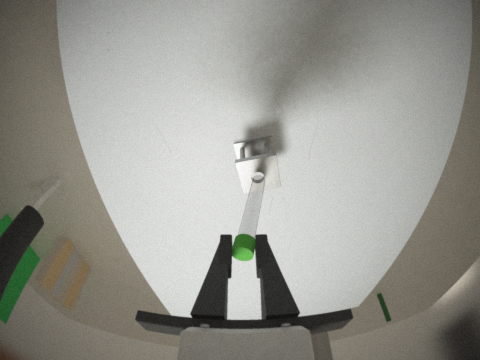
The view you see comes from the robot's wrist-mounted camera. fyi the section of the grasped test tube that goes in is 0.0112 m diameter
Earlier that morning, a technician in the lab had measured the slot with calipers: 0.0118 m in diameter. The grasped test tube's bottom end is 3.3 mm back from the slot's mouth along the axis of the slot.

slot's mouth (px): (257, 177)
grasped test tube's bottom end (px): (258, 179)
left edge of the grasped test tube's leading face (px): (253, 180)
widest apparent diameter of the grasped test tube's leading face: 12 px
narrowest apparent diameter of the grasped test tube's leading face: 10 px
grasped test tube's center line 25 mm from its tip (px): (255, 197)
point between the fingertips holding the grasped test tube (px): (243, 239)
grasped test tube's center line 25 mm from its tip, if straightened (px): (261, 197)
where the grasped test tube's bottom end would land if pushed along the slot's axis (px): (258, 177)
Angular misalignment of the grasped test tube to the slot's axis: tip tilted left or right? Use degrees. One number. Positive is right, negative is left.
11
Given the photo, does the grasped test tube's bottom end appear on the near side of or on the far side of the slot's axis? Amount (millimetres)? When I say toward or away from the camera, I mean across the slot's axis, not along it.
far side, 0.2 mm
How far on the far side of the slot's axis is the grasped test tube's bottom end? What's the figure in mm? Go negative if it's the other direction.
0.2
